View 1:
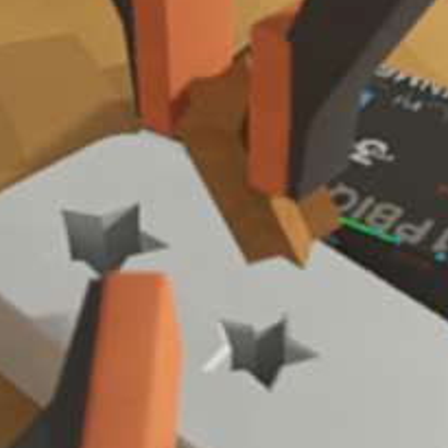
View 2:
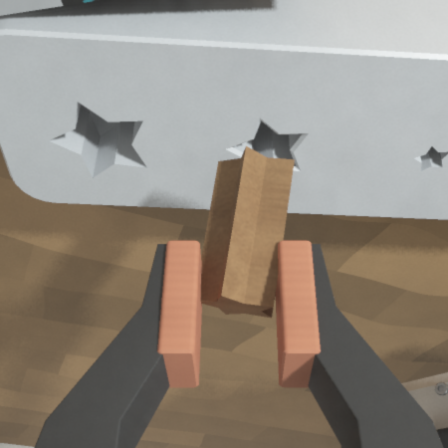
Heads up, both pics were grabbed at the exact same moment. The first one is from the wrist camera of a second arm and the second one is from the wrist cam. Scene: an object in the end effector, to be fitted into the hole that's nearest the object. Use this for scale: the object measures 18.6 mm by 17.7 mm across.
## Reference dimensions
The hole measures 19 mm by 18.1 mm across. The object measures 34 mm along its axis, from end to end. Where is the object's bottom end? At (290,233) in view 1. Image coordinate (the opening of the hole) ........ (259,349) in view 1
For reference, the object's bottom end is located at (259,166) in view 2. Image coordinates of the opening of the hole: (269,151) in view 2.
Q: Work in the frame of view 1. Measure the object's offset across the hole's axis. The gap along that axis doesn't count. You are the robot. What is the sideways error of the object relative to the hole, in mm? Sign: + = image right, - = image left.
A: +5 mm
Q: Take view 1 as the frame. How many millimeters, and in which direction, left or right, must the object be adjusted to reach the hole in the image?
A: 5 mm, left
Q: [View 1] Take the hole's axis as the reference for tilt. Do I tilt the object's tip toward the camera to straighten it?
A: Yes.
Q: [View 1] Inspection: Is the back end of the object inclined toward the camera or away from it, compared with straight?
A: The back end is inclined 9° toward the camera.
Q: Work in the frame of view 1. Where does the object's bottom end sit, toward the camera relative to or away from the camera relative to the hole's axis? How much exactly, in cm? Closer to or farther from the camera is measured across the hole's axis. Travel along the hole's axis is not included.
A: 1.2 cm away
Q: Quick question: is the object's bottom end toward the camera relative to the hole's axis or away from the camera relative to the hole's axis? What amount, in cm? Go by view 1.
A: 1.2 cm away
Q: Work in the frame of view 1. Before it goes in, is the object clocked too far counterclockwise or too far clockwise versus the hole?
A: counterclockwise
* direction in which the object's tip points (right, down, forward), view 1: [0.28, 0.53, 0.80]
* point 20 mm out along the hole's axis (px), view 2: (271,208)
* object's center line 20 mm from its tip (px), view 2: (246,247)
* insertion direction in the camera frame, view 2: [0.00, -0.84, 0.54]
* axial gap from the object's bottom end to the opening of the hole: 1.8 cm
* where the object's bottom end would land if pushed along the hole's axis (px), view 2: (258,114)
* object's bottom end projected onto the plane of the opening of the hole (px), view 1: (289,306)
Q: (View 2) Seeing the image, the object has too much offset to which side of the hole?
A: The left
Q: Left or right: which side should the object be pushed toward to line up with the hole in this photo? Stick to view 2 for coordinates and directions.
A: right
